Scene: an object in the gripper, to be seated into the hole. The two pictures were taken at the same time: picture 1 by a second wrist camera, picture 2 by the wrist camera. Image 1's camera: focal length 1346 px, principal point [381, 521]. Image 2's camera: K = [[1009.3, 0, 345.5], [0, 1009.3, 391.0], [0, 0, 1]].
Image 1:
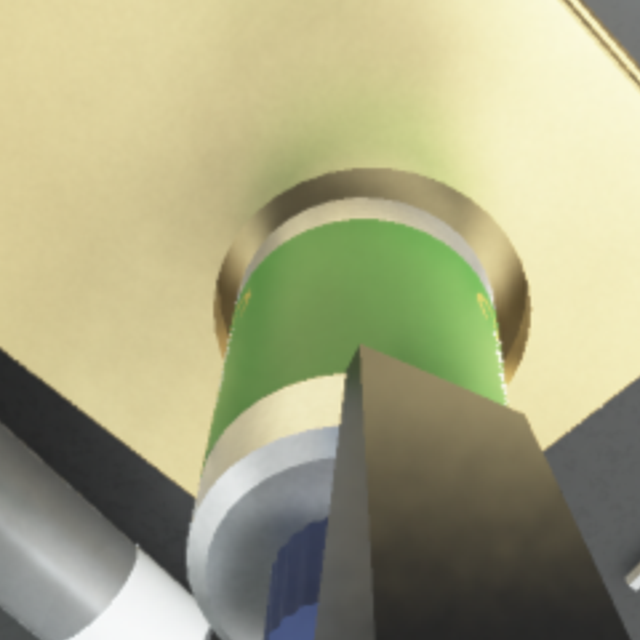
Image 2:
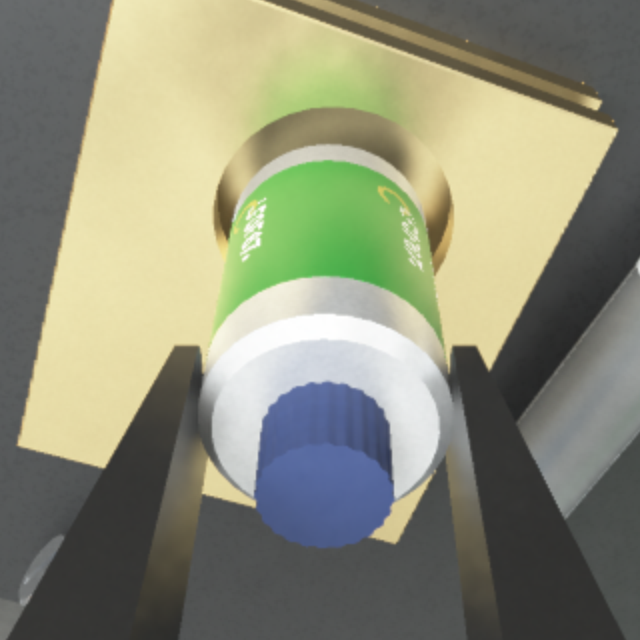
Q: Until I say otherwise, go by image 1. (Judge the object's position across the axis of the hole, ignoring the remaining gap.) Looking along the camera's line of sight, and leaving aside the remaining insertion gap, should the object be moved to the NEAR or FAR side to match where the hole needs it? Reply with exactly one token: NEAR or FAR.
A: FAR

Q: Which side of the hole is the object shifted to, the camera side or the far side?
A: The camera side, 1 mm.

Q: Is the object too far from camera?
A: No

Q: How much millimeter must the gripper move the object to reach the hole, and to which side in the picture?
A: 1 mm to the right

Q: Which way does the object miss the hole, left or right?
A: left
